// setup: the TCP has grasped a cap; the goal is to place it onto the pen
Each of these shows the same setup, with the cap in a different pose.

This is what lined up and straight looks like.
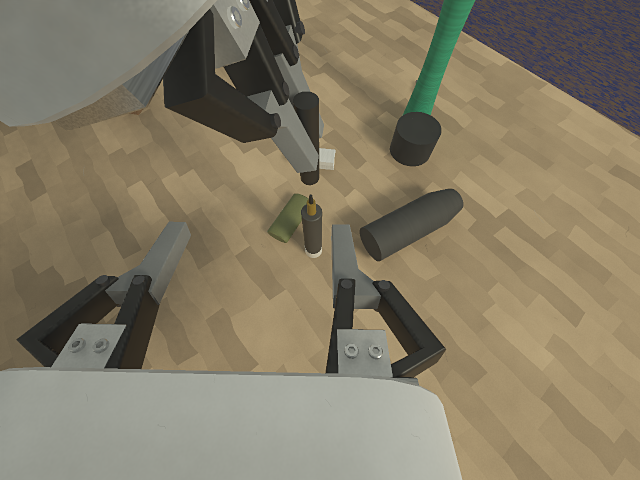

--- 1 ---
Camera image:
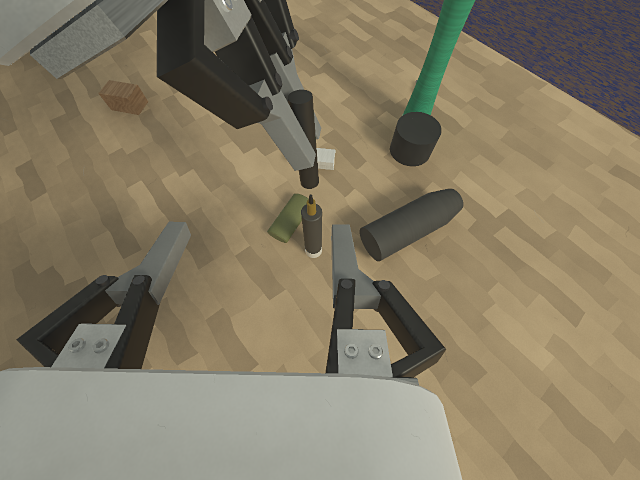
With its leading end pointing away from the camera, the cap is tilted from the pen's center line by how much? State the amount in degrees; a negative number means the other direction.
-8
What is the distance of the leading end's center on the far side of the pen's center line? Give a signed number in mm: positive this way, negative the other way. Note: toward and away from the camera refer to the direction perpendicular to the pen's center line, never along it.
-1.3
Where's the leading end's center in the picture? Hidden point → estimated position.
x=309, y=182
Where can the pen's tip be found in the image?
x=310, y=195
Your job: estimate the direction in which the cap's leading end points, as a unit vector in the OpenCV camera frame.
[0.06, 0.56, 0.83]
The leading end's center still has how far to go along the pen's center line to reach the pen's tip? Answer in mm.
15.2 mm

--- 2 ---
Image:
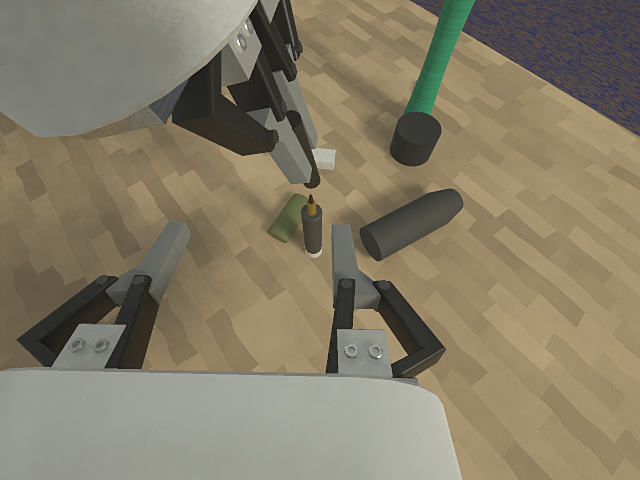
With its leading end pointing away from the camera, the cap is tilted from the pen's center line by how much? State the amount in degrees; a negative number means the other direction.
5
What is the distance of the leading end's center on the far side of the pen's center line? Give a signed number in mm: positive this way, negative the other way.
3.3
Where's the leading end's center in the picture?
x=311, y=181
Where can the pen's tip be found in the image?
x=310, y=195
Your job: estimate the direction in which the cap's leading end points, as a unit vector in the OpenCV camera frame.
[0.18, 0.34, 0.92]
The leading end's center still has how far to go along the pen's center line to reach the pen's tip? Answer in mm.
10.0 mm

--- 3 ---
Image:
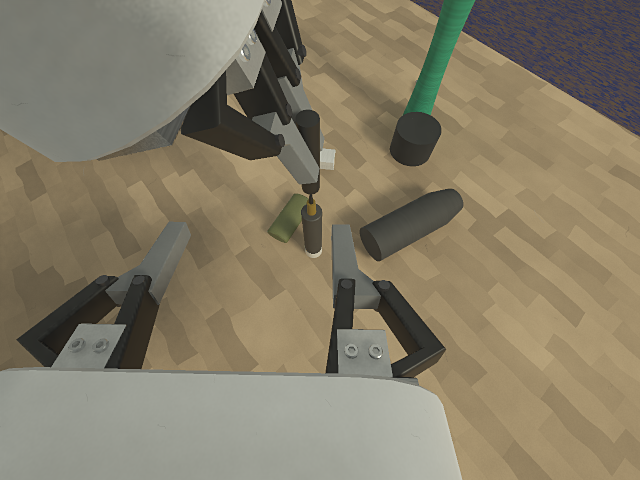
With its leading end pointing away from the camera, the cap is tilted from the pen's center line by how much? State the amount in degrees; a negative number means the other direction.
0
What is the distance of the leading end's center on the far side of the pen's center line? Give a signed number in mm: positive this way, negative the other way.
-0.1
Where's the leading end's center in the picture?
x=310, y=187
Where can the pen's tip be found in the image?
x=310, y=195
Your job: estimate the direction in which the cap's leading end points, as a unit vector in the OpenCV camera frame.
[0.01, 0.44, 0.90]
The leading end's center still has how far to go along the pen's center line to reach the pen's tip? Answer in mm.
8.6 mm

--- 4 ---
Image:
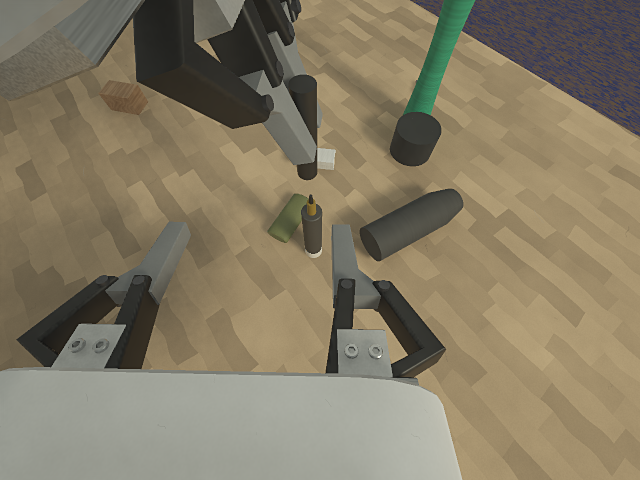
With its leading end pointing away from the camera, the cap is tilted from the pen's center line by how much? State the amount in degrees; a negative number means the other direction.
-1
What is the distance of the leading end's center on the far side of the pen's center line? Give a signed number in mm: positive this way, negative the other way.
-3.7
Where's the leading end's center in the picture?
x=307, y=172
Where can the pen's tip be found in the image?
x=310, y=195
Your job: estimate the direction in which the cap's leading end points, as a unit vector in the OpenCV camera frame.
[0.01, 0.45, 0.89]
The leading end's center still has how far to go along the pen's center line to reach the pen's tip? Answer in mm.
27.2 mm

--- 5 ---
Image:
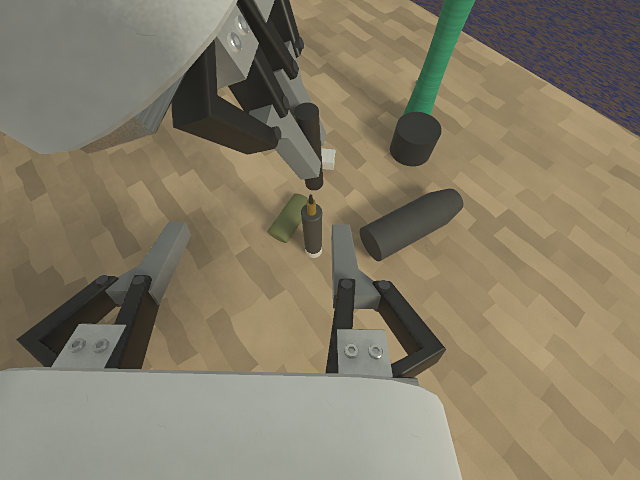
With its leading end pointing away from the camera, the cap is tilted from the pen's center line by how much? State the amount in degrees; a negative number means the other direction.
0
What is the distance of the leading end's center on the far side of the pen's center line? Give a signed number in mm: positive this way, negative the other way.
0.6
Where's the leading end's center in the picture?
x=314, y=183
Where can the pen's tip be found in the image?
x=310, y=195
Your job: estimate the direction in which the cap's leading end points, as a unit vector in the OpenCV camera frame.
[0.06, 0.44, 0.90]
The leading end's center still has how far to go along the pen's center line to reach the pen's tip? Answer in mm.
11.5 mm

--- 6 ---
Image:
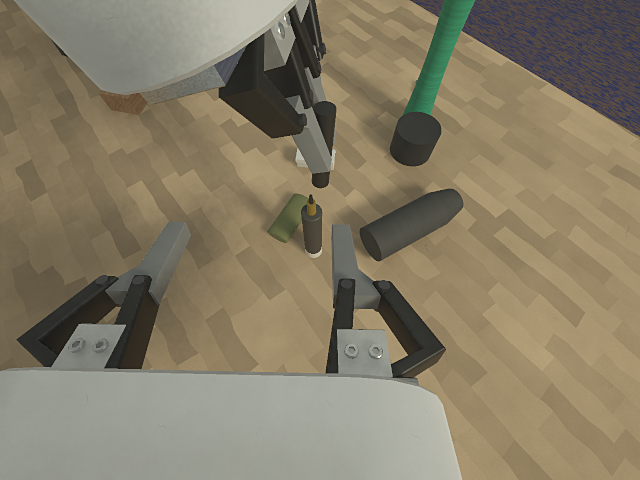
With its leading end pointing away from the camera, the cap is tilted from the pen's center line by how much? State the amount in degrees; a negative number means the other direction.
-5
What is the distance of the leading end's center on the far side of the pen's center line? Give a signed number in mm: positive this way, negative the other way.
6.8
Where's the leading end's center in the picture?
x=320, y=181
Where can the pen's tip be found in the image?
x=310, y=195
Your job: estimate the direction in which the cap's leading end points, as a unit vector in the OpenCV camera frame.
[-0.03, 0.51, 0.86]
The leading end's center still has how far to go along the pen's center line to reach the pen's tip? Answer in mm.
4.3 mm

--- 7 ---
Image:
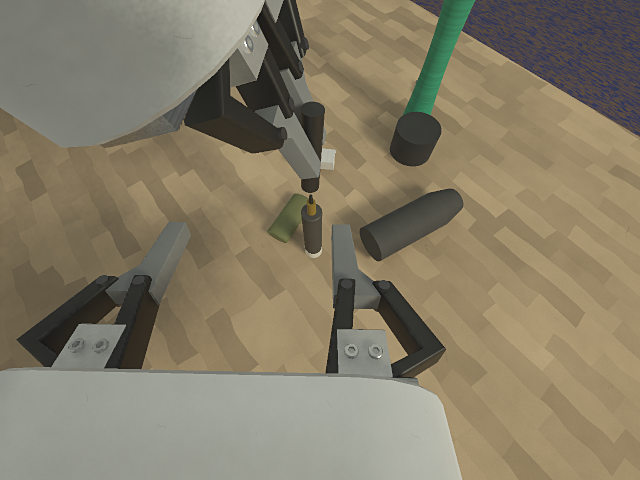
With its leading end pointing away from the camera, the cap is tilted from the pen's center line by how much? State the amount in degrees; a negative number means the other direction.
-5
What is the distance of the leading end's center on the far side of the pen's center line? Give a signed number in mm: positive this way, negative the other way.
0.0
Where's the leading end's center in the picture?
x=310, y=186
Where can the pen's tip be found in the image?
x=310, y=195
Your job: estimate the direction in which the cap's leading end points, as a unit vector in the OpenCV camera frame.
[-0.04, 0.51, 0.86]
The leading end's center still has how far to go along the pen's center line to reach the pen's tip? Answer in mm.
9.7 mm
